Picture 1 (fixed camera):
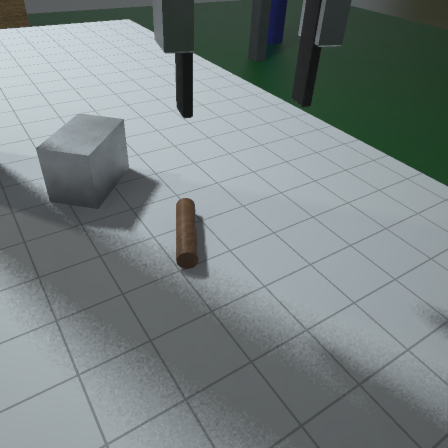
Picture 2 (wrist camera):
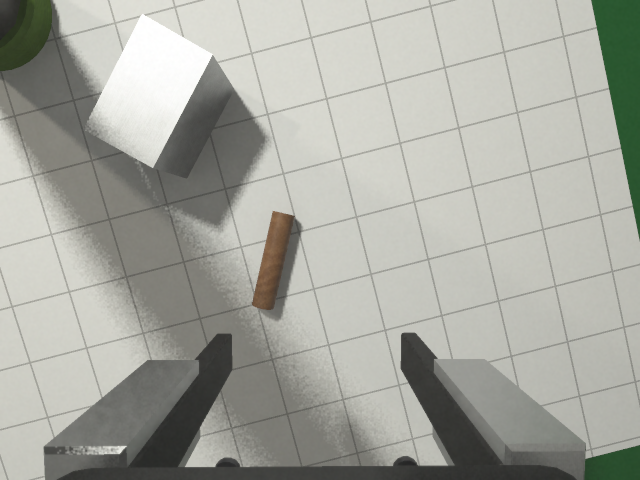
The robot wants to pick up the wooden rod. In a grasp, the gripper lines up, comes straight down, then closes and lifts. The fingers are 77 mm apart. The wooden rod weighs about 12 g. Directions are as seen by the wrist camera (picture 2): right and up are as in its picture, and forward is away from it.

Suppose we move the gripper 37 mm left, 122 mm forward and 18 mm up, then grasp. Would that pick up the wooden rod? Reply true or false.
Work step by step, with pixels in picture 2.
Open fingertips: (226, 280) and (320, 280)
Their height above the table: 7 mm
Way in: clear.
The fingers overlap it by 11 mm from their tips.
Width at the pads: 20 mm
Once gripped, the pads press on it head-on.
Weight: about 12 g
Center of mass: (273, 260), 17 mm horizontally from the middle of where it's gripped
The pads can hold that.
Answer: true
